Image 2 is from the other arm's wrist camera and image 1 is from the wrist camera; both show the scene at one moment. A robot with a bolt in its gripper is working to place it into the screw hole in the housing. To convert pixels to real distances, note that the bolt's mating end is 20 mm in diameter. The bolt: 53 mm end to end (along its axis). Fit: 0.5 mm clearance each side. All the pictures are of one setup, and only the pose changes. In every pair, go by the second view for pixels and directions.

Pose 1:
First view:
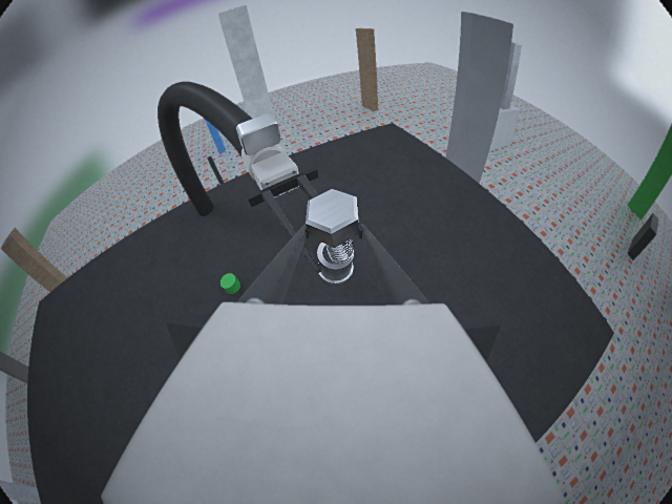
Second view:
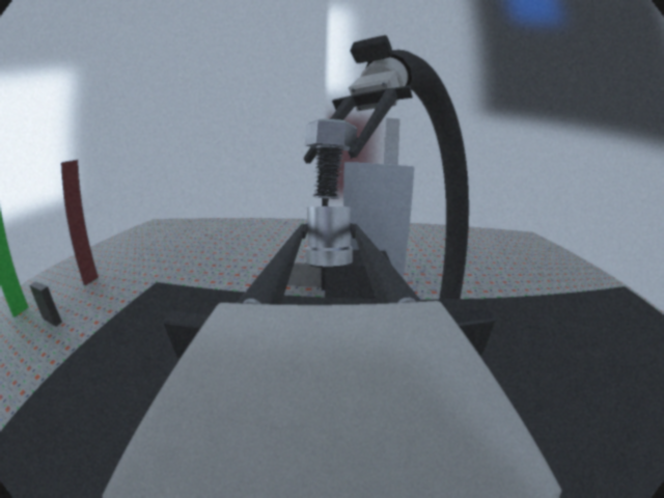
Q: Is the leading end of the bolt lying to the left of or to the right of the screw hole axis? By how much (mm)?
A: 2 mm left
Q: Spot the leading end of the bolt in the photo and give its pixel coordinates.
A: (326, 197)
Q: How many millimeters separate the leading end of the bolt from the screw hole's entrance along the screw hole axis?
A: 7 mm

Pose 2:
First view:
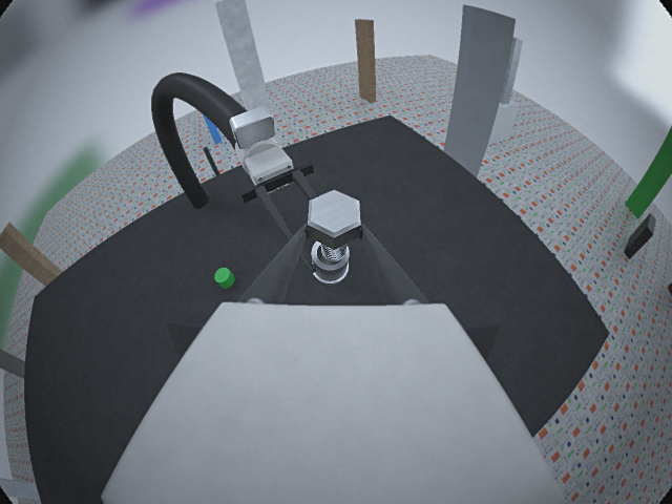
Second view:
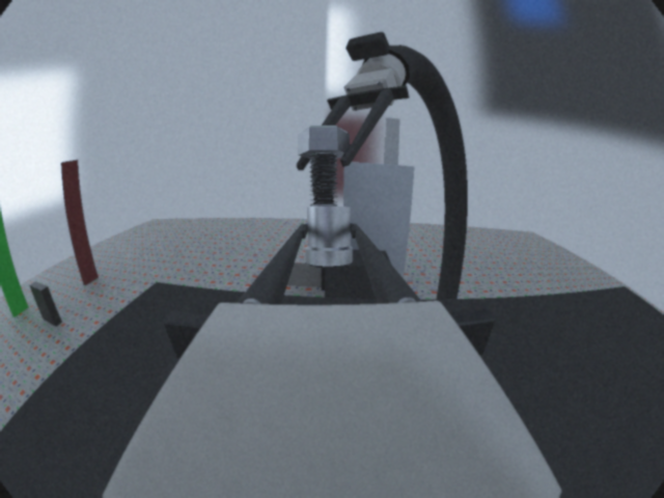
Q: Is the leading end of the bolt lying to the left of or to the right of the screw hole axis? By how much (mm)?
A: 3 mm left
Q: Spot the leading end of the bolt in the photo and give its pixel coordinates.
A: (323, 206)
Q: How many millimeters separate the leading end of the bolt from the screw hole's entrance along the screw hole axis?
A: 0 mm

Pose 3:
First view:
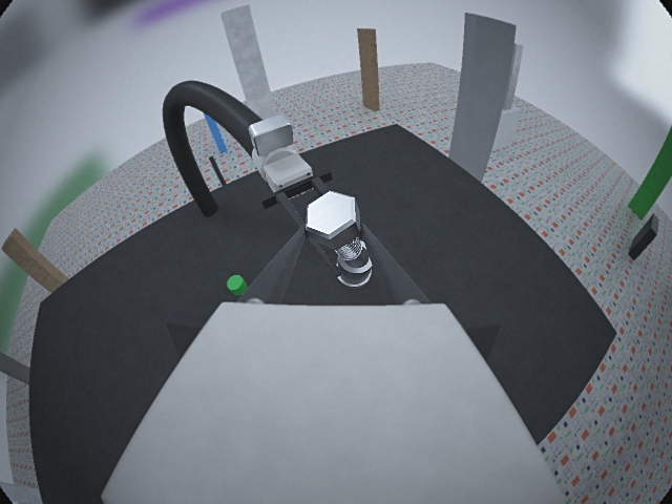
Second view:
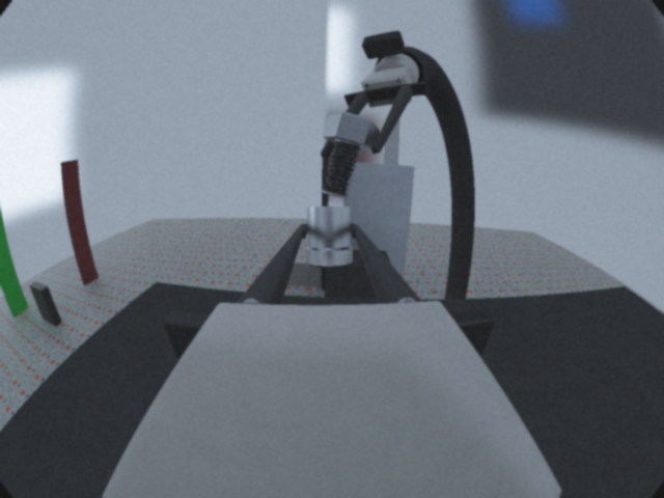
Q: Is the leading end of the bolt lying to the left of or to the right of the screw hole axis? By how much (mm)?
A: 4 mm right
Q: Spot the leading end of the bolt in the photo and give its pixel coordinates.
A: (334, 195)
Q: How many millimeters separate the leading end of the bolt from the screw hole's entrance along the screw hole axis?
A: 8 mm

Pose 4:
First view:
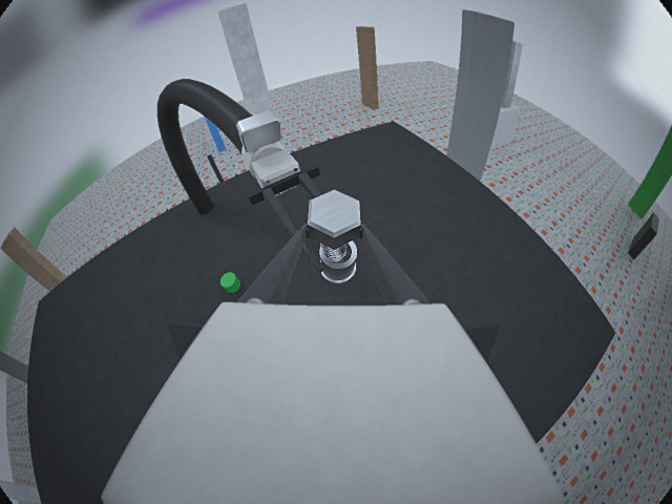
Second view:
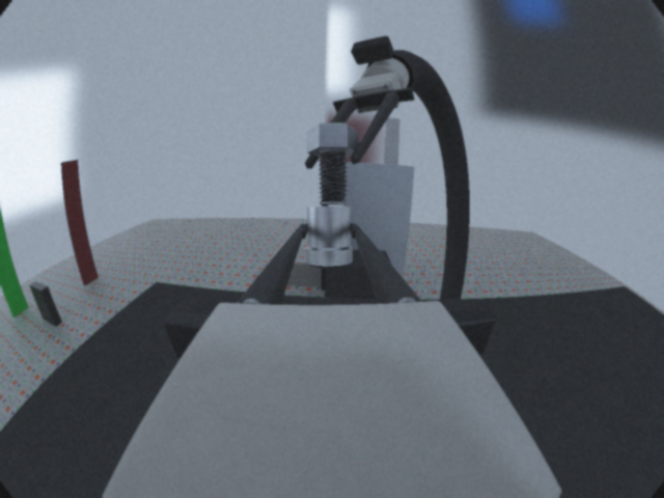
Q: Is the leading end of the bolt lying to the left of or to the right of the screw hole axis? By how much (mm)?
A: 3 mm right
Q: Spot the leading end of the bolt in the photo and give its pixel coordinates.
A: (333, 204)
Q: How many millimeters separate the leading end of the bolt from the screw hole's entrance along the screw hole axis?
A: 2 mm
